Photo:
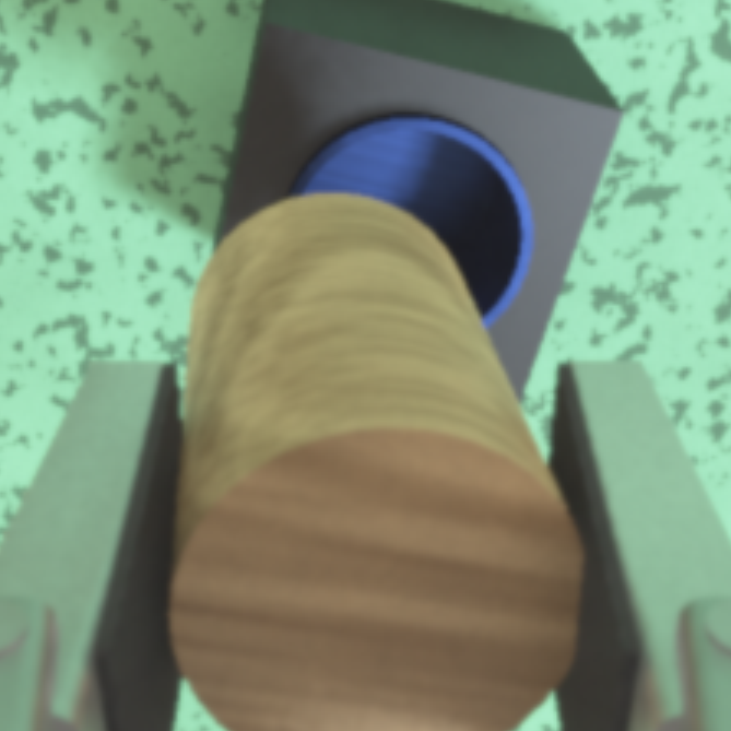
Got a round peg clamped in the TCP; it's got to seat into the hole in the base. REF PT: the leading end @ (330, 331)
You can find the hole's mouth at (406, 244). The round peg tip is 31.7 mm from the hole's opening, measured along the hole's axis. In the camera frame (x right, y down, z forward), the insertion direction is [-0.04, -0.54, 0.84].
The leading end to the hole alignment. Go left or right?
right
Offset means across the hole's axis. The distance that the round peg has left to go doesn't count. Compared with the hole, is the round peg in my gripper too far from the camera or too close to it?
It's too close to the camera.
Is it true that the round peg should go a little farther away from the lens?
Yes
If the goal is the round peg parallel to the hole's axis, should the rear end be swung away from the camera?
yes
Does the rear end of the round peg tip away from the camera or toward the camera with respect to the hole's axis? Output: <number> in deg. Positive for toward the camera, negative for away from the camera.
3.3
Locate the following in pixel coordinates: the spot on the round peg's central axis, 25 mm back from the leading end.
(350, 442)
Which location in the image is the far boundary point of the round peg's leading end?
(347, 454)
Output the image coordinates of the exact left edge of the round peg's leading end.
(191, 350)
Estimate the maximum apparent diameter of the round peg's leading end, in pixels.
280 px
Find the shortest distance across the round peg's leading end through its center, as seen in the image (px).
260 px
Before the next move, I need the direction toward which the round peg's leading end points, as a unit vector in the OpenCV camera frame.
[-0.09, -0.48, 0.87]
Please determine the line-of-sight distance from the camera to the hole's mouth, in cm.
16.6 cm
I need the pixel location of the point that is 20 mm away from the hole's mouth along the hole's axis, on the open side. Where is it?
(419, 313)
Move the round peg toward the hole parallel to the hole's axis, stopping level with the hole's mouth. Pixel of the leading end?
(325, 217)
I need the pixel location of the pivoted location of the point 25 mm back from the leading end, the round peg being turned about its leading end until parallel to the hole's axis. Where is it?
(336, 458)
